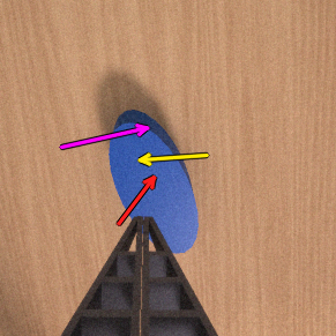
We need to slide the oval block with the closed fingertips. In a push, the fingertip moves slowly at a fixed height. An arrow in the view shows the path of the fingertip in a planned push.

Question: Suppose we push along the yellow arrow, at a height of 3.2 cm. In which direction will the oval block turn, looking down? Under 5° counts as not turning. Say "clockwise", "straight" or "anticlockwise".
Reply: anticlockwise
